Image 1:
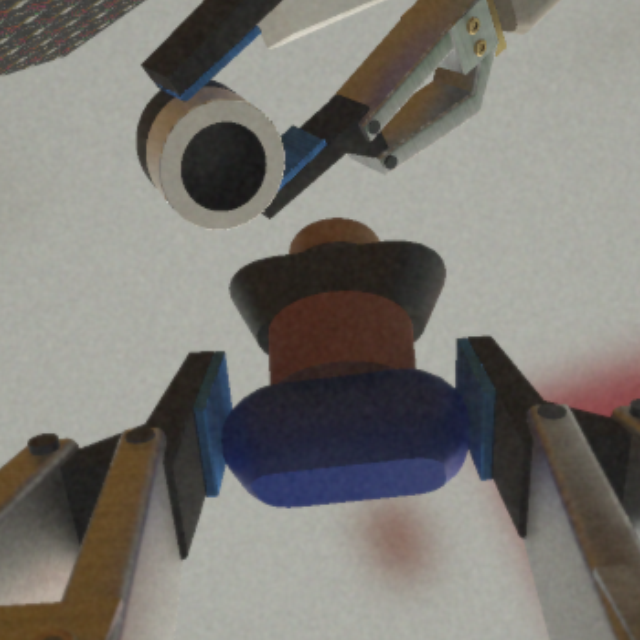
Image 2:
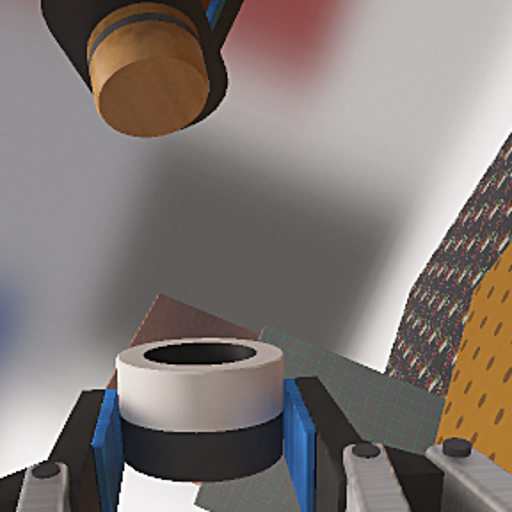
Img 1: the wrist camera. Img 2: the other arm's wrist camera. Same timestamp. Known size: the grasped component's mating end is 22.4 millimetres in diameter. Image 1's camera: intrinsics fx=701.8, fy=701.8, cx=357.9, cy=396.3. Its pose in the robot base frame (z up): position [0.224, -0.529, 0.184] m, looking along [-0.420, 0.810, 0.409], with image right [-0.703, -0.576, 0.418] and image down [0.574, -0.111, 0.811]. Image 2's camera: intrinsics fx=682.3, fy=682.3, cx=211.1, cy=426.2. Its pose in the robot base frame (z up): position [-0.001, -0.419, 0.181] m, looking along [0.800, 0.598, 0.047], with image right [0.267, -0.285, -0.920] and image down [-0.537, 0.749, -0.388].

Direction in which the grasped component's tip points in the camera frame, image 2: [0.18, 0.95, -0.24]
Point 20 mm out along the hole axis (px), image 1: (251, 193)
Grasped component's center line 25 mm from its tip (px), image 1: (340, 334)
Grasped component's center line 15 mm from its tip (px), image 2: (141, 37)
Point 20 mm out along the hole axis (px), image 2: (197, 261)
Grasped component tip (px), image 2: (153, 100)
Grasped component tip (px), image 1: (335, 248)
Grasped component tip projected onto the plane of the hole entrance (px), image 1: (254, 176)
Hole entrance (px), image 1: (224, 168)
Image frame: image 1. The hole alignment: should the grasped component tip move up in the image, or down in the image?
Up
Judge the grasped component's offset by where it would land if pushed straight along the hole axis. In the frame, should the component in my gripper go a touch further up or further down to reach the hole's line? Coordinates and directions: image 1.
up
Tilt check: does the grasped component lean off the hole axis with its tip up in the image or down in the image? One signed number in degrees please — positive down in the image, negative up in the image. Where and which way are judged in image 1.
-23
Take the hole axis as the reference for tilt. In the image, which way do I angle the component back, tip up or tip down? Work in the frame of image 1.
Tip down
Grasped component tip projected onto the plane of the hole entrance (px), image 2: (164, 359)
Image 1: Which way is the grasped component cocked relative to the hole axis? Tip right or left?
Right
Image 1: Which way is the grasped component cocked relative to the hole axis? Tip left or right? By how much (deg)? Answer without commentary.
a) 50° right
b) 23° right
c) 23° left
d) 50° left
b
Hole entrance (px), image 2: (200, 352)
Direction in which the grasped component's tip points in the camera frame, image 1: [-0.06, -0.88, 0.47]
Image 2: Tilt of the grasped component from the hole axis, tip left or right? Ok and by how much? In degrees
Right, 8°
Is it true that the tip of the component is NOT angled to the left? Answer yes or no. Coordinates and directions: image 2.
yes
